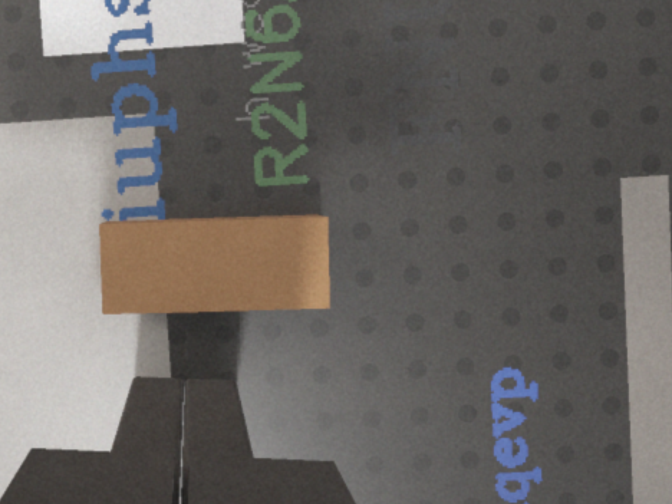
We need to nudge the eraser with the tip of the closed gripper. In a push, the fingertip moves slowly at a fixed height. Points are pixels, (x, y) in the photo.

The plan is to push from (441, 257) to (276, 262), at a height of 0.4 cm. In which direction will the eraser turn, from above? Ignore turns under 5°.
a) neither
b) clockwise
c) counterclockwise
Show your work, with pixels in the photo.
In the photo, it goes mostly left.
The center of mass is at (213, 262).
The push's line passes through the center of mass.
Pushing left, through the center of mass, slides it with almost no turn.
Answer: a
